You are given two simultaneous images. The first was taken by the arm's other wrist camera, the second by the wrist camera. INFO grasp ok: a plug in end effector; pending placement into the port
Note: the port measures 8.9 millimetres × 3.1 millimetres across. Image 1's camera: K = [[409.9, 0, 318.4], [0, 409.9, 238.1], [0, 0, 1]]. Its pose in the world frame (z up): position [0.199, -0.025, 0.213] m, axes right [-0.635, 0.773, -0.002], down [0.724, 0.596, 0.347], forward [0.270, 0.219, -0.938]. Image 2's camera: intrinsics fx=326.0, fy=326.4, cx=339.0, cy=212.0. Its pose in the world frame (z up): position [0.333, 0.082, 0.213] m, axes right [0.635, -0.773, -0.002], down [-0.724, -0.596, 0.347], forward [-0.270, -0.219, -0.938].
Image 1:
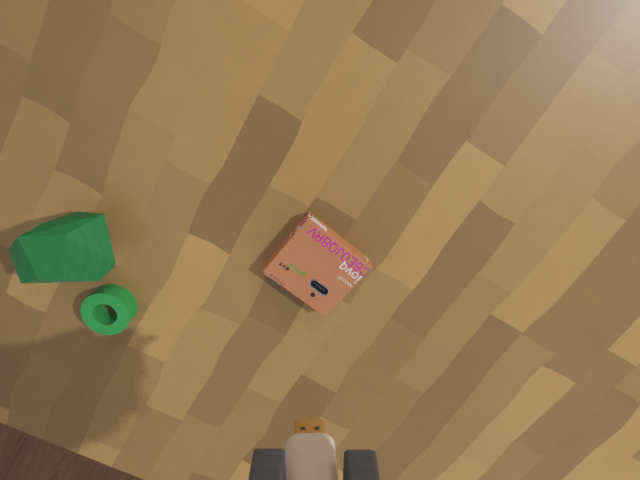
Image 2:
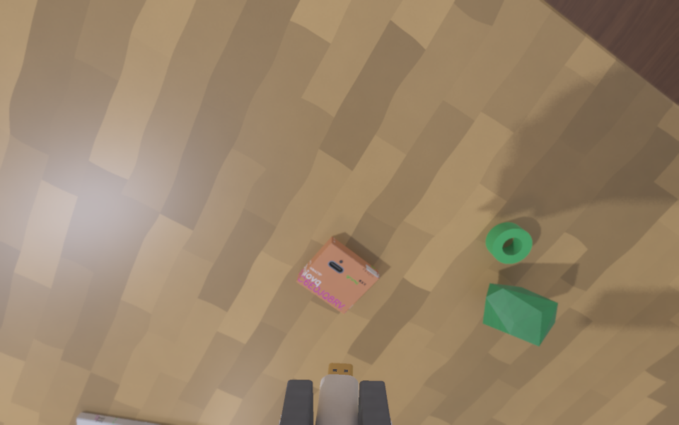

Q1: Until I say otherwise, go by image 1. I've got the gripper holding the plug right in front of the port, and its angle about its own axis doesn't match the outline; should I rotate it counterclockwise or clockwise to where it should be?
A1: Rotate it 39° clockwise.
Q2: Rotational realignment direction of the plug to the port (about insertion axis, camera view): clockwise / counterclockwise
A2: clockwise
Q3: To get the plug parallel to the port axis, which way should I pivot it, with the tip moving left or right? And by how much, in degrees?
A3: Right, 3°
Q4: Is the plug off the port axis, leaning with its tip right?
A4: No
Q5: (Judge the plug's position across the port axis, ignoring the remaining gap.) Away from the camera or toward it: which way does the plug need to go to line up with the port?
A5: toward
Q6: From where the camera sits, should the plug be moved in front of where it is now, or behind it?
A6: in front
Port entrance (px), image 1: [319, 287]
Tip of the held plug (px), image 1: [309, 422]
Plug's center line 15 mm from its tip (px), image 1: [311, 471]
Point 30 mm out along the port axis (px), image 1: [319, 325]
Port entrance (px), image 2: [335, 267]
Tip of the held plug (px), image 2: [340, 365]
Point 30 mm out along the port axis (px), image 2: [335, 299]
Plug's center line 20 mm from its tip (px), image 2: [337, 421]
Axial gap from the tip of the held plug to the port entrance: 71.7 mm
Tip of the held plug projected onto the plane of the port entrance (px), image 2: [340, 261]
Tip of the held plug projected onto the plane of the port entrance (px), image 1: [313, 294]
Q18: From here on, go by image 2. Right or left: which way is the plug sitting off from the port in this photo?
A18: right
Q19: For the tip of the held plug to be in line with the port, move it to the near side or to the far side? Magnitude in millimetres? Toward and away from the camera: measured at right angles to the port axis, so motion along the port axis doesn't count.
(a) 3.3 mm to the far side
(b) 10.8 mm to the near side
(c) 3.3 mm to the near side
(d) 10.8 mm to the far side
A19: a
